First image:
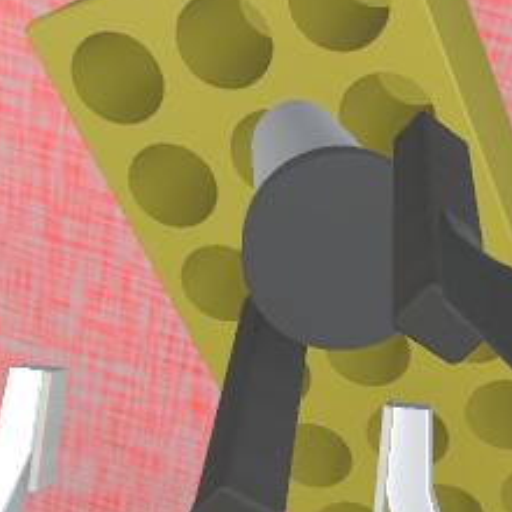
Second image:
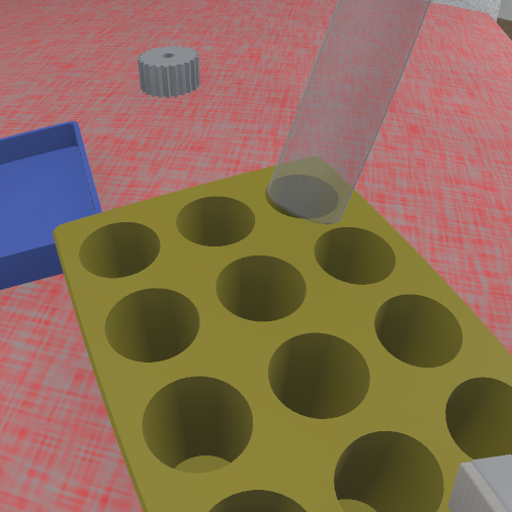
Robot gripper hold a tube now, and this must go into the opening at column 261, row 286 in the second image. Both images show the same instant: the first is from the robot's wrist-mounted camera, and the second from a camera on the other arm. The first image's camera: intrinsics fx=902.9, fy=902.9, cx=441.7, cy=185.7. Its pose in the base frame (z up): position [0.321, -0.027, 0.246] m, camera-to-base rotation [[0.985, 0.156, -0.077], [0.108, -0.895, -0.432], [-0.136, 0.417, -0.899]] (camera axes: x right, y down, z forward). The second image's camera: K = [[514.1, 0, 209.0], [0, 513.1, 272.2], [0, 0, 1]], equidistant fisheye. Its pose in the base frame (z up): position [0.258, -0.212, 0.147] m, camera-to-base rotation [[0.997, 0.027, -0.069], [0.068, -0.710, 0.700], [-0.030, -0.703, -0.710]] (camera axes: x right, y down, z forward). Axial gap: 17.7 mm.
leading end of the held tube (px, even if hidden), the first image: (297, 144)
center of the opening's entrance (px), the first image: (276, 154)
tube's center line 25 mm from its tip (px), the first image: (305, 161)
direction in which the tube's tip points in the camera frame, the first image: [-0.21, -0.18, 0.96]
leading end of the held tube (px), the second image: (303, 206)
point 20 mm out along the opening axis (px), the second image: (264, 227)
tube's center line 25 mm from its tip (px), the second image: (339, 116)
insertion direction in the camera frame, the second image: [0.03, 0.70, 0.71]
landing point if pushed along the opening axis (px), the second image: (297, 257)
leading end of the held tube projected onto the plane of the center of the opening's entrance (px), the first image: (318, 117)
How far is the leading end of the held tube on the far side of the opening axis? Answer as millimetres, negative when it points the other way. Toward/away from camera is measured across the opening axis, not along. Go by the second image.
+12.4
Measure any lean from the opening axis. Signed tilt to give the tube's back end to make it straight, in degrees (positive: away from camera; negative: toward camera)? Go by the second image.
-19°
